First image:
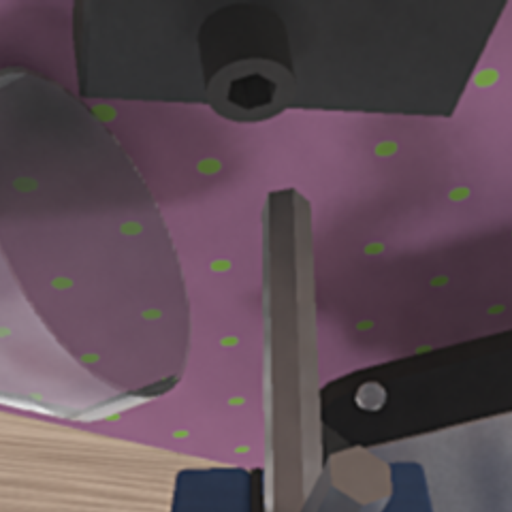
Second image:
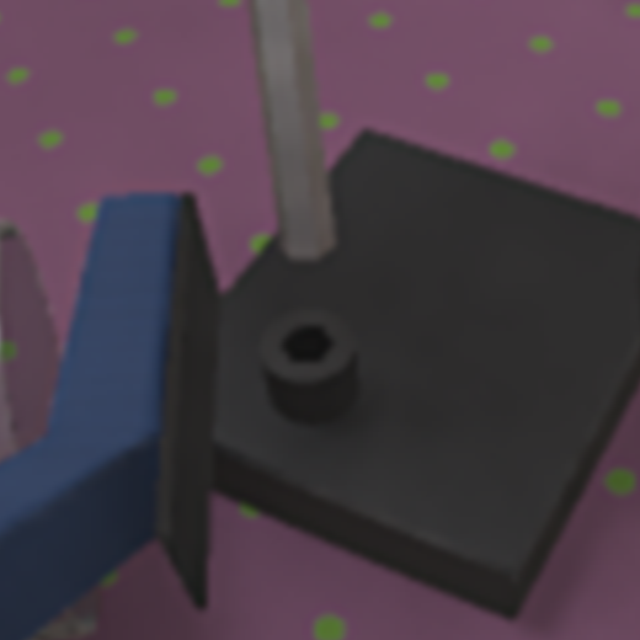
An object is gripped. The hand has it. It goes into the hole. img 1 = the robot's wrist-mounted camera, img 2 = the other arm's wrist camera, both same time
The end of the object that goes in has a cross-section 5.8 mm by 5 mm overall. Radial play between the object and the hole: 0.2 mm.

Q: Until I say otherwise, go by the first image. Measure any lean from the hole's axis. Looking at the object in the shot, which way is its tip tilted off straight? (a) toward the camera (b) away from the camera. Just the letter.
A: b
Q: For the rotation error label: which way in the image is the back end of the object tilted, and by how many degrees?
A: Left, 5.8°
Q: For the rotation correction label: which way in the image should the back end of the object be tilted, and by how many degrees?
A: Right, 5.8°
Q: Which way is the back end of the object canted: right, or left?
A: It's canted left.
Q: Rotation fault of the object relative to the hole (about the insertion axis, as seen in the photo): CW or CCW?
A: CW
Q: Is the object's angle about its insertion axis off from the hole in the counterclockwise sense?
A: No.
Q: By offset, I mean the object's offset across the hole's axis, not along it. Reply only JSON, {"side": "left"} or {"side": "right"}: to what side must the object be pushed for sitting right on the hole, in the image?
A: {"side": "left"}
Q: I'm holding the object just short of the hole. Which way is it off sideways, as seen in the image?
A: Right.
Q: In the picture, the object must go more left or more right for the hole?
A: More left
